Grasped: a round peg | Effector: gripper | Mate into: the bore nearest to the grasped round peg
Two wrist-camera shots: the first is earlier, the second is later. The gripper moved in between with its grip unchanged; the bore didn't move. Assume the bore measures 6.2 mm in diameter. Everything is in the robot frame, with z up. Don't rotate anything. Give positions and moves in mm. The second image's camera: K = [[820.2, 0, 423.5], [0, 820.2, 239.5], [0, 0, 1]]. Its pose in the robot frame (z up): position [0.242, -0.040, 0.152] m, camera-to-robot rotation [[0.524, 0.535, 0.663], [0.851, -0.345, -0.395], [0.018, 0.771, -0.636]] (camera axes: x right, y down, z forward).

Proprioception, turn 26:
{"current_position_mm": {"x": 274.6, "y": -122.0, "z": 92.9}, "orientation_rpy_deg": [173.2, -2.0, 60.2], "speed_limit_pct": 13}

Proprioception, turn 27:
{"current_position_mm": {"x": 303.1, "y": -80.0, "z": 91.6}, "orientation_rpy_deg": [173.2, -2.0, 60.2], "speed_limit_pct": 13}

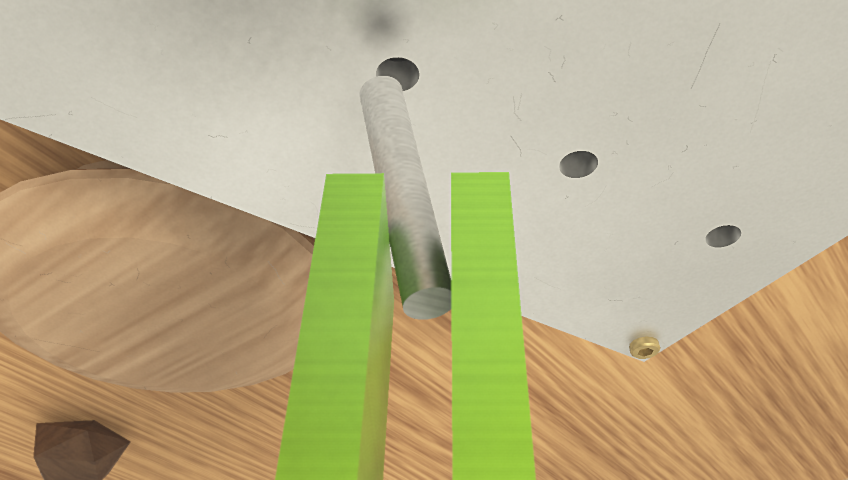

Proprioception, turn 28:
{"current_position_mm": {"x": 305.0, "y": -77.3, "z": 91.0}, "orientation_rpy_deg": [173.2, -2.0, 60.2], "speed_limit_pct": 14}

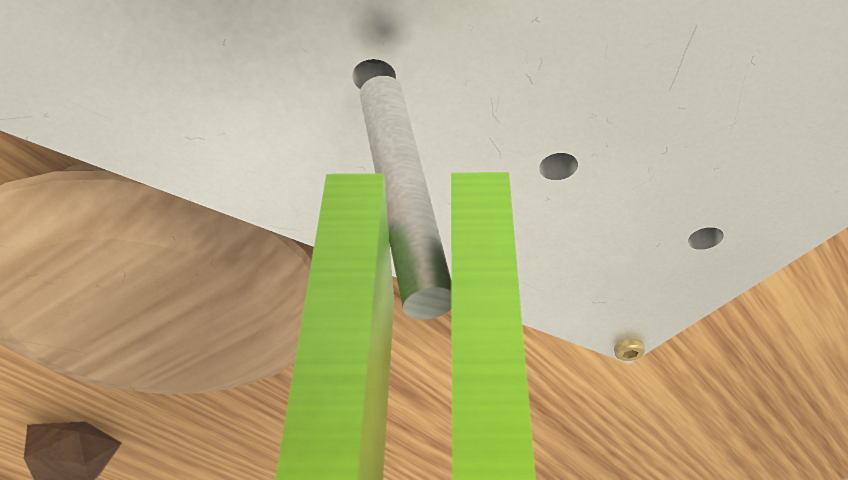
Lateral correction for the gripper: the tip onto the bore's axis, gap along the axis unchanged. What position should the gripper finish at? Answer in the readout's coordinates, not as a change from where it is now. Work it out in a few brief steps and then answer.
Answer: Now at {"x": 305.0, "y": -77.3, "z": 91.0}
Move by {"x": 1.7, "y": -2.4, "z": 0.0}
x: 305.0 + 1.7 = 306.7
y: -77.3 - 2.4 = -79.7
z: 91.0 + 0.0 = 91.0
Final answer: {"x": 306.7, "y": -79.7, "z": 91.0}

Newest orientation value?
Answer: [173.2, -2.0, 60.2]
